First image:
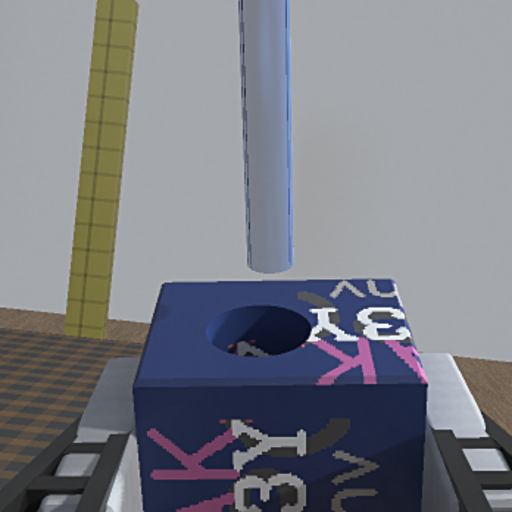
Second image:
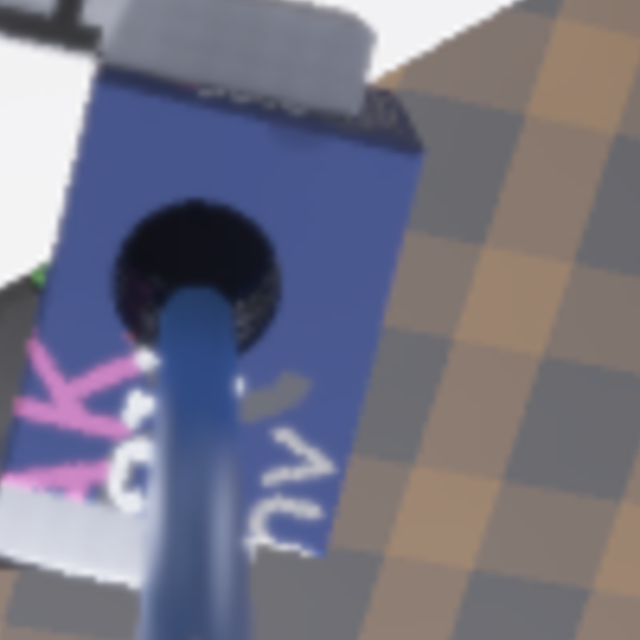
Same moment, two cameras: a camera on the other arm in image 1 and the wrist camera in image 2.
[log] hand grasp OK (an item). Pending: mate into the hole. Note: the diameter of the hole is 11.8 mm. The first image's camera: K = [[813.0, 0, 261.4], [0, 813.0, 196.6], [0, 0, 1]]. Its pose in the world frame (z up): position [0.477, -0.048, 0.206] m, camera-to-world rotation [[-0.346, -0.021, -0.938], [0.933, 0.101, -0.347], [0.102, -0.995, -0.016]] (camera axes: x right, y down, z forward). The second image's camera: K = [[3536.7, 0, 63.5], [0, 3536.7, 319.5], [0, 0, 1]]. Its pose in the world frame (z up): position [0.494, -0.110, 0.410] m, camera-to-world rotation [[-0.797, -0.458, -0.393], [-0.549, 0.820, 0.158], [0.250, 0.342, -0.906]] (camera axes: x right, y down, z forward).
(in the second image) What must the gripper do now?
It's lined up and straight, so push it straight in.
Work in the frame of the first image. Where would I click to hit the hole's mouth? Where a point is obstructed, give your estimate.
(258, 329)
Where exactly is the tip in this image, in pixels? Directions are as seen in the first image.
(270, 263)
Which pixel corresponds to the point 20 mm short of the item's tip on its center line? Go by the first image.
(265, 81)
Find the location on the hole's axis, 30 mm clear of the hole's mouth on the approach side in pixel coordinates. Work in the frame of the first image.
(251, 61)
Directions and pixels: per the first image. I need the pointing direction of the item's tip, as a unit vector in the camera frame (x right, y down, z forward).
[0.03, 0.94, 0.34]
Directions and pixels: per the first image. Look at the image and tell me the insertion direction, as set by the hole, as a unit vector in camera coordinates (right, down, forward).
[0.02, 0.94, 0.34]
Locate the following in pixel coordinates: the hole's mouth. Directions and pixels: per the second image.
(196, 283)
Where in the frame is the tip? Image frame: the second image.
(197, 323)
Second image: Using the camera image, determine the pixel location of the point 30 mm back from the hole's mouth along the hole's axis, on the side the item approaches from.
(195, 360)
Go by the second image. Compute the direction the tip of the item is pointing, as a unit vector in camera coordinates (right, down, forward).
[0.04, -0.16, 0.99]
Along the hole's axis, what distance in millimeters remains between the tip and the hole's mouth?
8 mm
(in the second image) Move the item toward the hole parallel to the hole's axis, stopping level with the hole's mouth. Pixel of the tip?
(197, 305)
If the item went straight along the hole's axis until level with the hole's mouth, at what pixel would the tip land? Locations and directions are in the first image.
(271, 327)
